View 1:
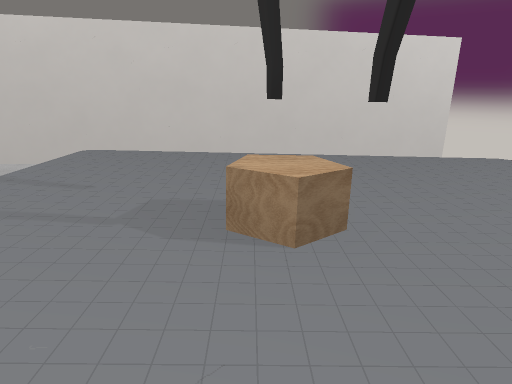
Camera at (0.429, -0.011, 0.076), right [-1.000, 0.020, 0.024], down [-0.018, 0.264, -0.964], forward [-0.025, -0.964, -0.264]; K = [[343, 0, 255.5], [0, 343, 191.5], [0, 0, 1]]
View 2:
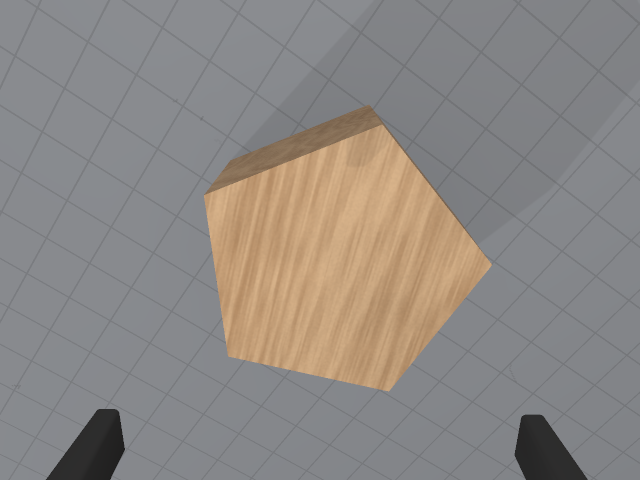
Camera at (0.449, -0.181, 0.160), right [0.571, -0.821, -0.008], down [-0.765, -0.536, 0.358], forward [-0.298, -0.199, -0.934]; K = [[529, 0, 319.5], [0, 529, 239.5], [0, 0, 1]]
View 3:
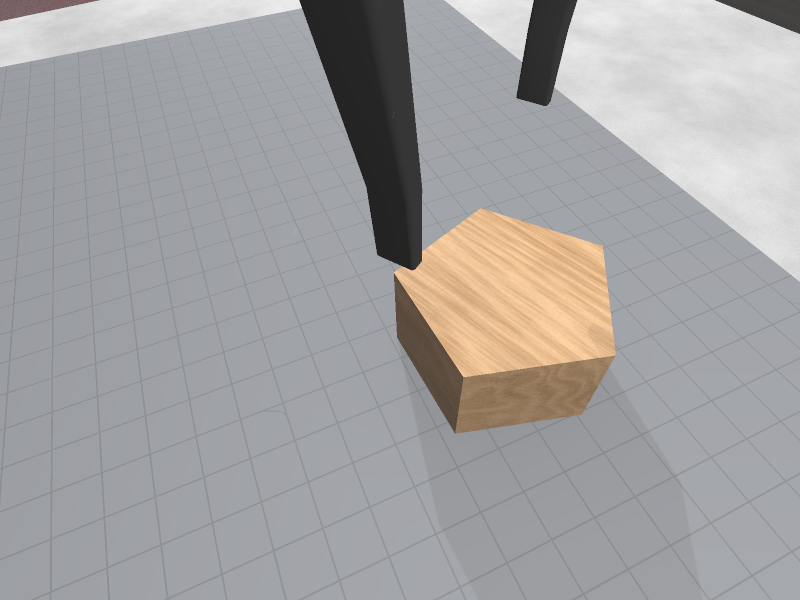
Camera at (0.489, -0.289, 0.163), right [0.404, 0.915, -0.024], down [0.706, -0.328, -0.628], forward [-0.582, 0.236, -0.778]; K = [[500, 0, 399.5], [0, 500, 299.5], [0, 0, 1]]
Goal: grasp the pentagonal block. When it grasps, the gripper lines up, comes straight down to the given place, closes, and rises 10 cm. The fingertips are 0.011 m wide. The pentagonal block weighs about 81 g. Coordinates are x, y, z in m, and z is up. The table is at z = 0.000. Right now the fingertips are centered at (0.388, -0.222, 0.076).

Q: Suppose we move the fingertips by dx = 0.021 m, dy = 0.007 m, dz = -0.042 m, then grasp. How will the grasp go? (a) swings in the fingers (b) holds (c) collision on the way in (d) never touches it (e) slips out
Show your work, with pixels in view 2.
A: Open fingertips: (190, 253) and (495, 257)
Their height above the table: 0.034 m
Way in: clear.
The fingers overlap it by 0.005 m from their tips.
Width at the pads: 0.069 m
Once gripped, the pads press on it head-on.
Weight: about 81 g
Center of mass: (337, 245), 0.004 m horizontally from the middle of where it's gripped
The pads can hold that.
Answer: b
